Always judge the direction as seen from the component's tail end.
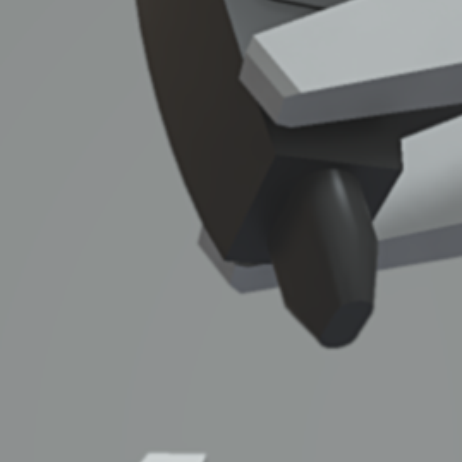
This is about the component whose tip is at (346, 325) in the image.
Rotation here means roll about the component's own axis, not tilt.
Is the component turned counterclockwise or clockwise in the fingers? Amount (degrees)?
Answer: Counterclockwise, 6°
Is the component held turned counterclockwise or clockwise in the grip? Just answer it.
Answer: Counterclockwise
